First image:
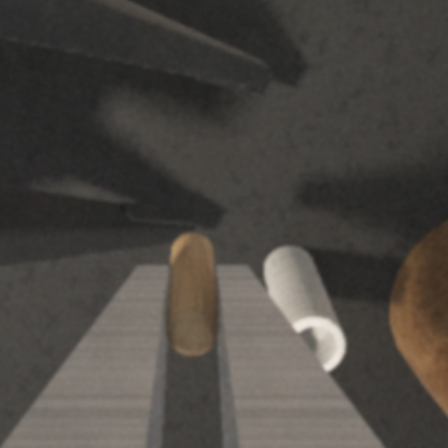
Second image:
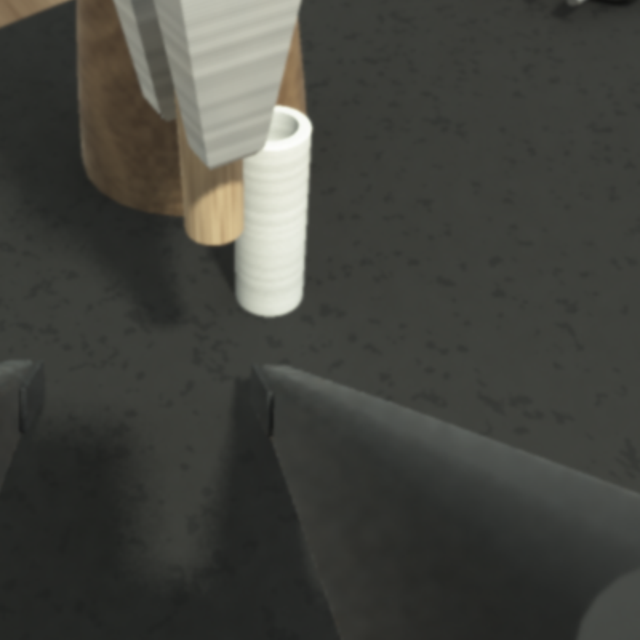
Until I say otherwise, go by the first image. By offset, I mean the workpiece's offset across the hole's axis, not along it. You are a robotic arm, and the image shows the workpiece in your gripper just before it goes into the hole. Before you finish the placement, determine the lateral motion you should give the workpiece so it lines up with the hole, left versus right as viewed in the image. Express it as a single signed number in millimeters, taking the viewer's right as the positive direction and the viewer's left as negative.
+24 mm

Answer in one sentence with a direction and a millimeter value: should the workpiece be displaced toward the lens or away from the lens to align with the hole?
It should be displaced 33 mm away from the lens.
